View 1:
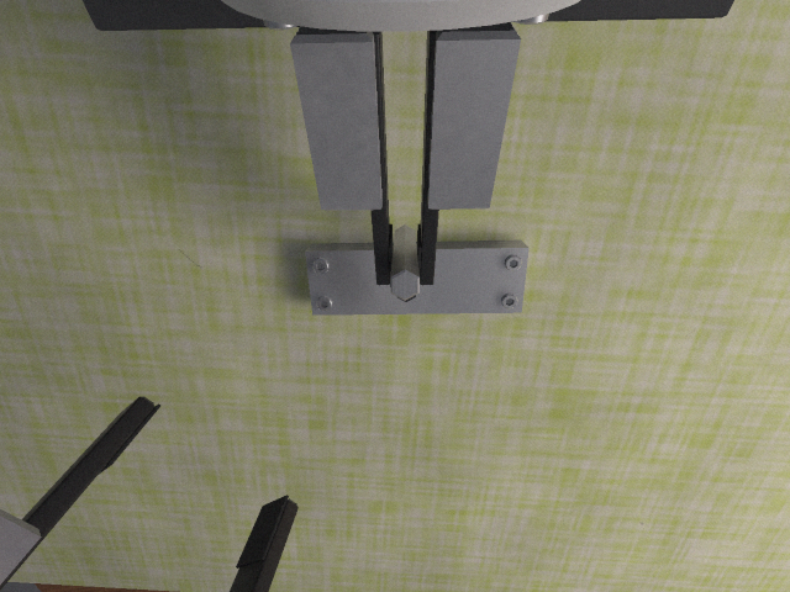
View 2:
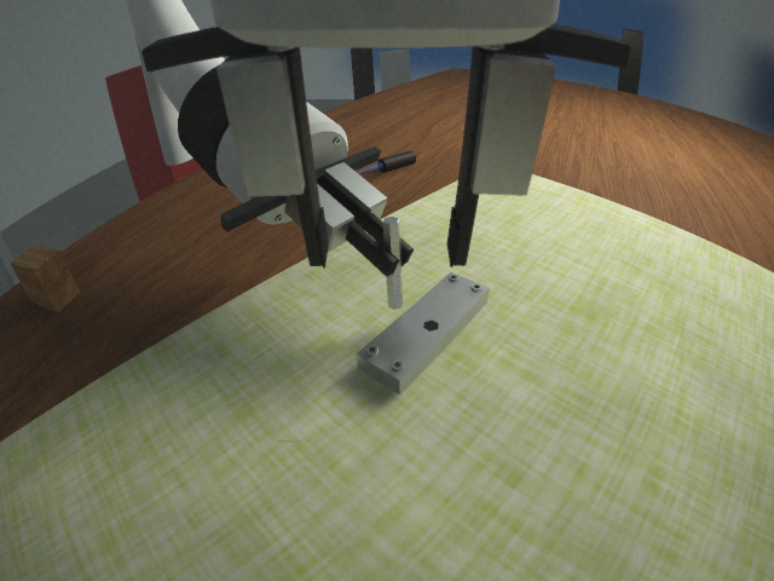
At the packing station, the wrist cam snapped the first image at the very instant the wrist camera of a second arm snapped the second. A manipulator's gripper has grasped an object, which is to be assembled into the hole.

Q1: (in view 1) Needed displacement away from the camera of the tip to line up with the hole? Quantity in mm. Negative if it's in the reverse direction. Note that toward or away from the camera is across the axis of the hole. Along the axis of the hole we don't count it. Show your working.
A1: View 1: tip at [404, 235], hole at [406, 292]
View 2: tip at [395, 305], hole at [431, 325]
Let g be the gap along the axis, d the offset away from view 1's camera, and s the offset to the right in view 1
s ≈ -0.1 mm
In view 1 it looks -20.5 mm out along the axis: 0.38 g + 0.93 d = -20.5
In view 2 it looks 9.9 mm out along the axis: 0.73 g - 0.37 d + 0.57 s = 9.9
Solving: g = 2.0 mm, d = -22.9 mm
Answer: 22.9
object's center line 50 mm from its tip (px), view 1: [405, 284]
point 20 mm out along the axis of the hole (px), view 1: [406, 314]
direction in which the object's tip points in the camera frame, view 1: [0.03, -0.40, 0.92]
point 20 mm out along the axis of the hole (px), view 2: [432, 294]
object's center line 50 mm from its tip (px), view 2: [391, 221]
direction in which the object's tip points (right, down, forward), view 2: [0.07, 0.80, 0.60]
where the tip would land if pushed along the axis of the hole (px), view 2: [395, 308]
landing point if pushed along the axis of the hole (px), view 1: [404, 234]
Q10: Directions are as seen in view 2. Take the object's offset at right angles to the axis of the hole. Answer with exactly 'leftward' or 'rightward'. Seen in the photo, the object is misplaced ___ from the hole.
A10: leftward
